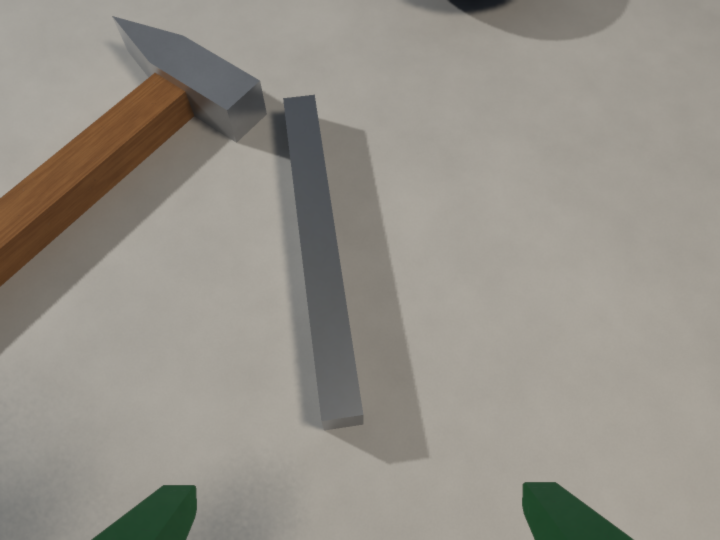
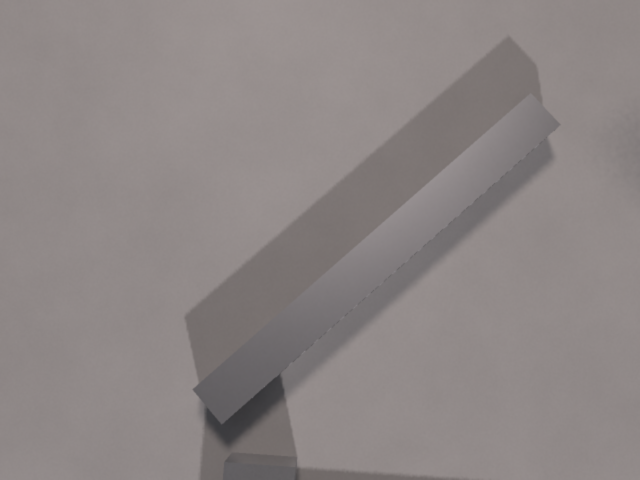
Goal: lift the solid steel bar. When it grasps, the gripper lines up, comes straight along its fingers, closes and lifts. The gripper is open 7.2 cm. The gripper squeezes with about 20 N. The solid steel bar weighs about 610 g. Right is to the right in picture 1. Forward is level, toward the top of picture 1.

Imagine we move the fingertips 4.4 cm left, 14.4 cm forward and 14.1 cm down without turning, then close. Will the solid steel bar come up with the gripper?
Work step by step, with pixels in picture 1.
Open fingertips: (213, 244) and (344, 243)
Their height above the table: 1.0 cm
Way in: clear.
The fingers overlap it by 1.4 cm from their tips.
Width at the pads: 1.9 cm
Once gripped, the pads press on it head-on.
Weight: about 610 g
Center of mass: (318, 243)
The pads can hold that.
Answer: Yes.

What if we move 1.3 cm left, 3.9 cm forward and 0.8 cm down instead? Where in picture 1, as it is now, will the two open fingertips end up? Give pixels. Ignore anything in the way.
(174, 340) and (446, 338)

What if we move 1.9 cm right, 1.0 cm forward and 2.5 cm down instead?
(295, 467) and (564, 465)

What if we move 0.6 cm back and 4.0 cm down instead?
(229, 535) and (489, 532)

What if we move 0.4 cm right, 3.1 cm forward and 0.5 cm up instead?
(224, 353) and (526, 351)

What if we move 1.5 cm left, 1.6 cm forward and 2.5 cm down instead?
(172, 444) and (438, 442)

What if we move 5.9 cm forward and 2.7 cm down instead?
(242, 301) and (476, 299)
